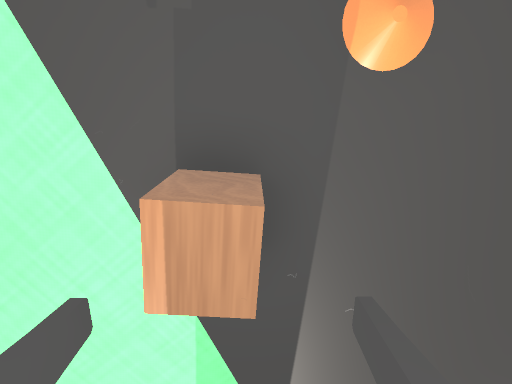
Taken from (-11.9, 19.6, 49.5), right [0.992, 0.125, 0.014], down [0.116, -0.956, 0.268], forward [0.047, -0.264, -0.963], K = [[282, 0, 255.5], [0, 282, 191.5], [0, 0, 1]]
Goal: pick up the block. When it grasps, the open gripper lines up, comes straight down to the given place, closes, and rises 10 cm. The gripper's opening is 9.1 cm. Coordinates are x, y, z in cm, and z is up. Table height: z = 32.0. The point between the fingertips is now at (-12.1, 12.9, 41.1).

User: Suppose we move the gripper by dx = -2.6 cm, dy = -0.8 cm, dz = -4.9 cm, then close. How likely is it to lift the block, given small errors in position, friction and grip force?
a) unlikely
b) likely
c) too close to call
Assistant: b

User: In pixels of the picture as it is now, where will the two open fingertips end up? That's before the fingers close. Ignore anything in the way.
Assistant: (92, 257) and (268, 256)

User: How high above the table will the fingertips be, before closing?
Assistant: 4.3 cm

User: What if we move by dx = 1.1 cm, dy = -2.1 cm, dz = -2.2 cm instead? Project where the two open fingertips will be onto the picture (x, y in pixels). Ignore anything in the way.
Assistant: (144, 320) and (350, 319)

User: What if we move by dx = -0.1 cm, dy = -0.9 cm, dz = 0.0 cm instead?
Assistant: (88, 333) and (346, 331)

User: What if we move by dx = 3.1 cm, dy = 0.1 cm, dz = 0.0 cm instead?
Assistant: (180, 318) and (439, 316)

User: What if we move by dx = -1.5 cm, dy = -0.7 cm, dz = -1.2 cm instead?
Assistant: (67, 303) and (301, 302)
